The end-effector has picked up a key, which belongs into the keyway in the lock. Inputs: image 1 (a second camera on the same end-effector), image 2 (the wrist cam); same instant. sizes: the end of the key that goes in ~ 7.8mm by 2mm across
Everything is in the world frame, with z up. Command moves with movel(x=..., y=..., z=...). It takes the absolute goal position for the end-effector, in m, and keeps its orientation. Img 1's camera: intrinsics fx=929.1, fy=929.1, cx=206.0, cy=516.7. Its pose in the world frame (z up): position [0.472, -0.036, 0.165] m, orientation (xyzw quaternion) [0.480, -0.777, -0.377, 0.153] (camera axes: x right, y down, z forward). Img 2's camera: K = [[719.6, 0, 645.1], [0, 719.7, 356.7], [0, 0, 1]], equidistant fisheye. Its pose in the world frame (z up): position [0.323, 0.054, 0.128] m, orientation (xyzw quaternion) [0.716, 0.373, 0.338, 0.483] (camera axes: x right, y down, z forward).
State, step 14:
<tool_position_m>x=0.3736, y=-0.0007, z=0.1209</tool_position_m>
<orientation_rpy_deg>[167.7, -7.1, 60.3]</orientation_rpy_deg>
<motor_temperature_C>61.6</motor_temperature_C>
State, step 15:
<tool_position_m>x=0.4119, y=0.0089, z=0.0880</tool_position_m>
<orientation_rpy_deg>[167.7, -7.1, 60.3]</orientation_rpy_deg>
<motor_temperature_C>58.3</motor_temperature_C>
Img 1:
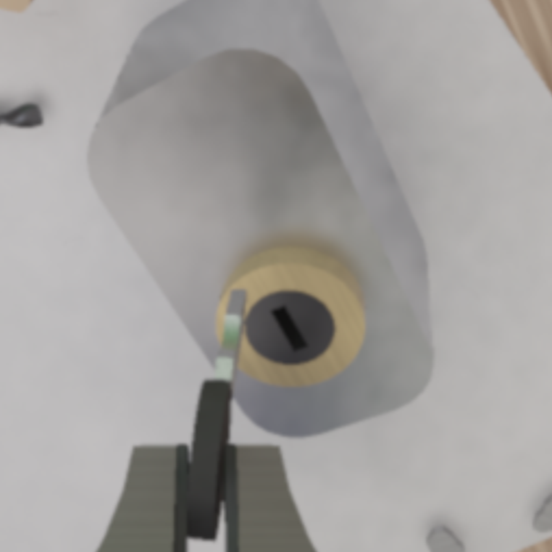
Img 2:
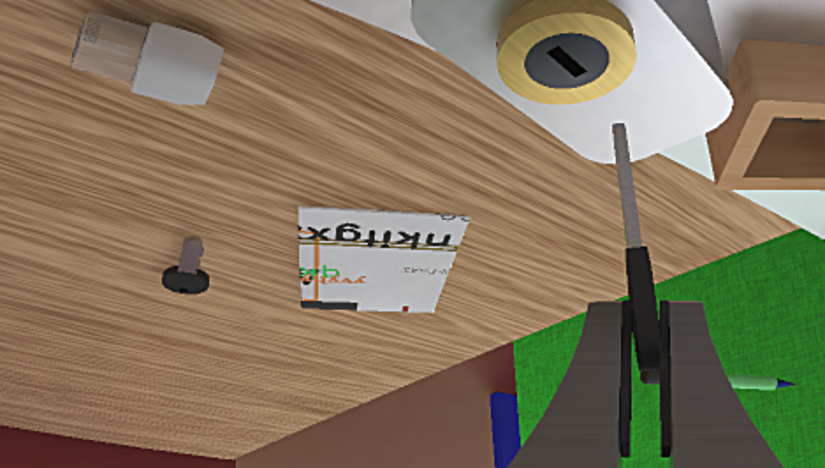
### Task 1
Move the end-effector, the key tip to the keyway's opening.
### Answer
movel(x=0.3996, y=0.0076, z=0.0808)

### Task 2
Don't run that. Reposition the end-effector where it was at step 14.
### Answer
movel(x=0.3736, y=-0.0007, z=0.1209)
